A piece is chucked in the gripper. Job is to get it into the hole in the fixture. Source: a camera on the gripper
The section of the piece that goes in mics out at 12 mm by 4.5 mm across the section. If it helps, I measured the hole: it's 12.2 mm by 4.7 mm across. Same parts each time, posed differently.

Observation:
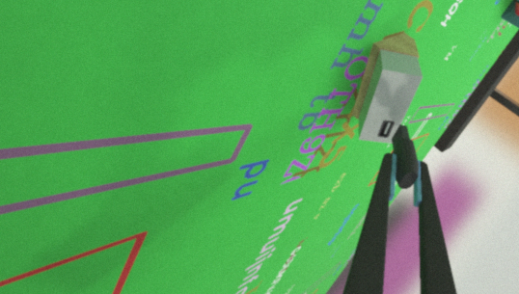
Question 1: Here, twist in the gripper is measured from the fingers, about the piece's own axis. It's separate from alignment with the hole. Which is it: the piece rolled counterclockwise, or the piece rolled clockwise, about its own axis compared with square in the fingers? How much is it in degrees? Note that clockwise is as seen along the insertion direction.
clockwise, 6°

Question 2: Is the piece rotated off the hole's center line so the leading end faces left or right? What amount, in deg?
left, 1°

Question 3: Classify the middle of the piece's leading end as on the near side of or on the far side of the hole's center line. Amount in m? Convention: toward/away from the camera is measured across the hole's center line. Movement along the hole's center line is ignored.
near side, 0.0038 m
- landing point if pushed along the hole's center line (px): (397, 123)

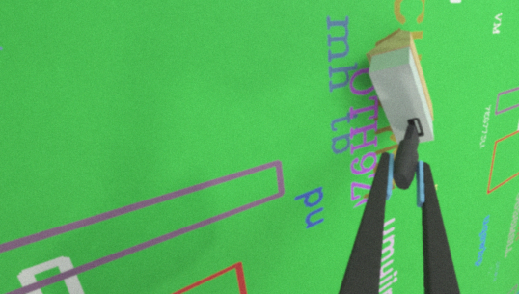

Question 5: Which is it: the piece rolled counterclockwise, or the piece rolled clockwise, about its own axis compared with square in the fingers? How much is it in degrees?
counterclockwise, 32°

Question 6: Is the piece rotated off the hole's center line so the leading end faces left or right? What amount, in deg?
right, 11°

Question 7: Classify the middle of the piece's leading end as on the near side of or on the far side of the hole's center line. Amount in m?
far side, 0.0006 m
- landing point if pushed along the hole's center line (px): (413, 128)

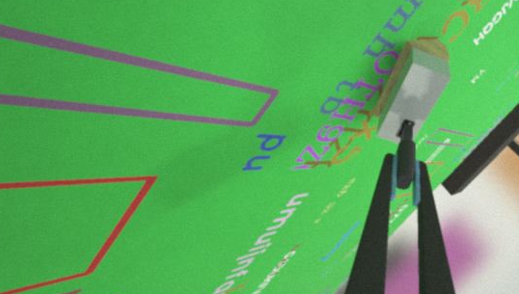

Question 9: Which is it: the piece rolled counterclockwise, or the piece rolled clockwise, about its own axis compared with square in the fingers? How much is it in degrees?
counterclockwise, 6°

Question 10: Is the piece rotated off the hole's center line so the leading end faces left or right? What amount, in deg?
right, 2°

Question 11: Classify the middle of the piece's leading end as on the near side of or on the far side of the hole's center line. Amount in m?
near side, 0.0028 m
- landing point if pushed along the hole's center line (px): (406, 125)

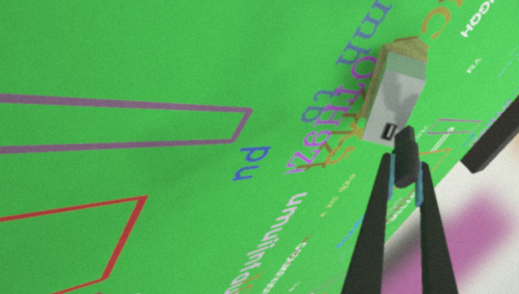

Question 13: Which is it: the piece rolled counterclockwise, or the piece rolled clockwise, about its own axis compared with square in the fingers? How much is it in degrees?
clockwise, 26°

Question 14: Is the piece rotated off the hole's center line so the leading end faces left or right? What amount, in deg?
left, 4°

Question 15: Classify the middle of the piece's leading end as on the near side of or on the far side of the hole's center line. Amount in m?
near side, 0.0053 m
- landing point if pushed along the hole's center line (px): (404, 126)

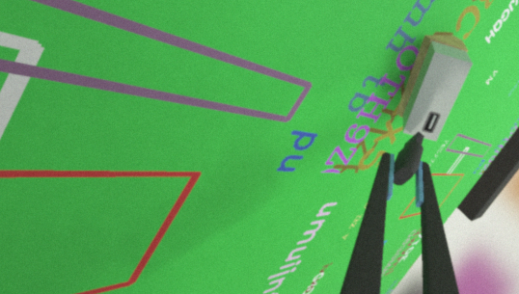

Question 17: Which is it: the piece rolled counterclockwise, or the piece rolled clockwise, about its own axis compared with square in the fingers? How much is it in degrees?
clockwise, 22°

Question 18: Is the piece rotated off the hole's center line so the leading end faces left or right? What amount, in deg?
right, 12°

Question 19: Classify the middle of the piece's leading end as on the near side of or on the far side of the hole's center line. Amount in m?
far side, 0.0044 m
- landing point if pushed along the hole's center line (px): (413, 130)

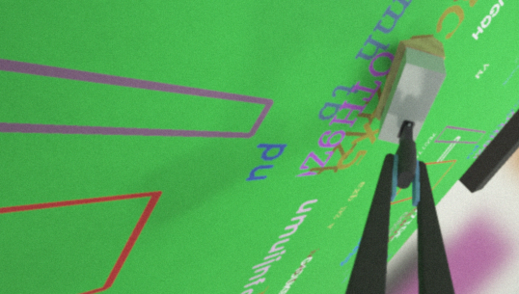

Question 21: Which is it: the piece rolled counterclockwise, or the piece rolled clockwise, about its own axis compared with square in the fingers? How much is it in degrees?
0°

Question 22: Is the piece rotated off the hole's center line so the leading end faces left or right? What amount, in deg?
0°

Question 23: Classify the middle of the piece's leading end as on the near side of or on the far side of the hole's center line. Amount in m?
0.0000 m
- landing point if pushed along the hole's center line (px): (405, 130)

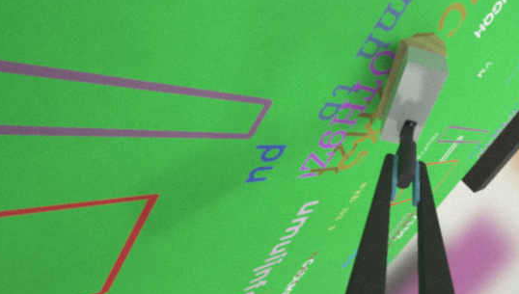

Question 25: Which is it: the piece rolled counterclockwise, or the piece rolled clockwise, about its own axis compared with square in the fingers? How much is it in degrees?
0°

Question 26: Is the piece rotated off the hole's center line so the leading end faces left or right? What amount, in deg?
right, 1°

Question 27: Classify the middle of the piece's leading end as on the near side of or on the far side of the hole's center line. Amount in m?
far side, 0.0017 m
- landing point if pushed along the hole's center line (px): (406, 132)

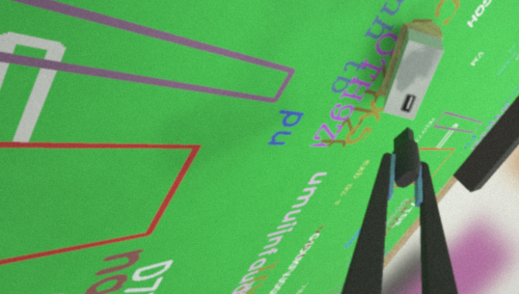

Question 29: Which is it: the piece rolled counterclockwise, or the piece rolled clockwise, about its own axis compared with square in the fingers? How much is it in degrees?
clockwise, 25°

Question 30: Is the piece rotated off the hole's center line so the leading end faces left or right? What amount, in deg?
left, 4°

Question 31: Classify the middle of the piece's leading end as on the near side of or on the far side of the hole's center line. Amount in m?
far side, 0.0011 m
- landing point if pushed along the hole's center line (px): (403, 104)
